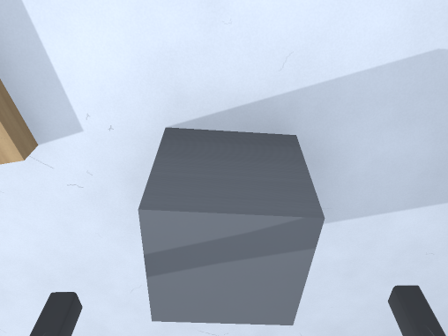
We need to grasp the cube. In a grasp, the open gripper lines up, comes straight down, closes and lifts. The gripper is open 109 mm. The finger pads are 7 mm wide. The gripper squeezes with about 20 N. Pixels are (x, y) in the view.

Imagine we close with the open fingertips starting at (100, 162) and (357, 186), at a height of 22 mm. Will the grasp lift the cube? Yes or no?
Yes
